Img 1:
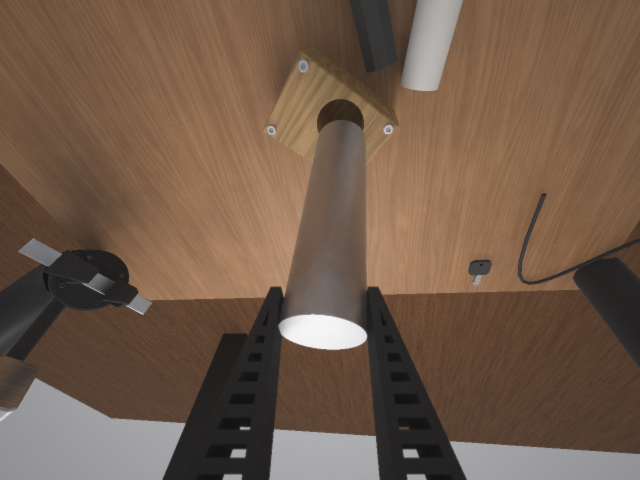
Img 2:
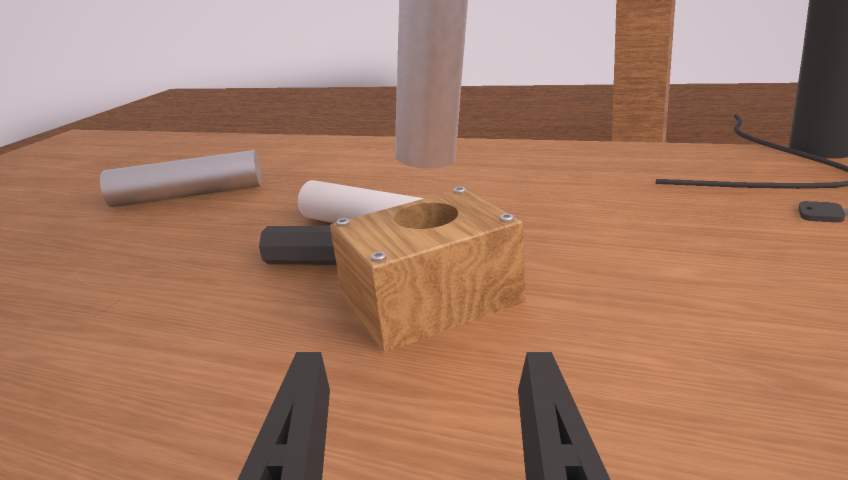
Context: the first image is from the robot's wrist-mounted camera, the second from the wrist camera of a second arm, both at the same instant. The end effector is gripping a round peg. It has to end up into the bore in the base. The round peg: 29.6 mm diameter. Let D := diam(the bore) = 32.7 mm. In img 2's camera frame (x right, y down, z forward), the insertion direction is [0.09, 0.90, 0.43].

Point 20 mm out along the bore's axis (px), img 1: (338, 135)
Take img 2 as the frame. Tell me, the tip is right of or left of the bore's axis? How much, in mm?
2.4 mm right
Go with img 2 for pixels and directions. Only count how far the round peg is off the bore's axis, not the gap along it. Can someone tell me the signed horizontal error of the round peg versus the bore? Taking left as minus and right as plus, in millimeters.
+2.4 mm
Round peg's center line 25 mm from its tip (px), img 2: (427, 106)
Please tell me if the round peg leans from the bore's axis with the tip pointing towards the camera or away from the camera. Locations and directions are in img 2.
Away
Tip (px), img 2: (425, 156)
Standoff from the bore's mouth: 30.5 mm
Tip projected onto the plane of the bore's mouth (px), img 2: (430, 213)
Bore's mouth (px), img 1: (340, 124)
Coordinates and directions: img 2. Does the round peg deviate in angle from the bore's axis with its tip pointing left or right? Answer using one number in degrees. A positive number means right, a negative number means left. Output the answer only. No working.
-8
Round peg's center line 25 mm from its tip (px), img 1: (339, 168)
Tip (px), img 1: (341, 143)
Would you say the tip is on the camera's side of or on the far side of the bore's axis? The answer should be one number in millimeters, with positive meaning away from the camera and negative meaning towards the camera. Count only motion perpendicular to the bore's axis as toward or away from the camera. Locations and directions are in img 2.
1.5
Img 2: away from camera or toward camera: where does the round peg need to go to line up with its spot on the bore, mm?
toward camera, 1.5 mm
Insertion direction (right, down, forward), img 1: [0.10, -0.65, 0.76]
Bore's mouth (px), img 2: (426, 215)
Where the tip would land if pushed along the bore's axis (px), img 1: (343, 126)
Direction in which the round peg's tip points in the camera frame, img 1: [0.10, -0.76, 0.64]
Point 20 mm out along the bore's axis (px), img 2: (422, 177)
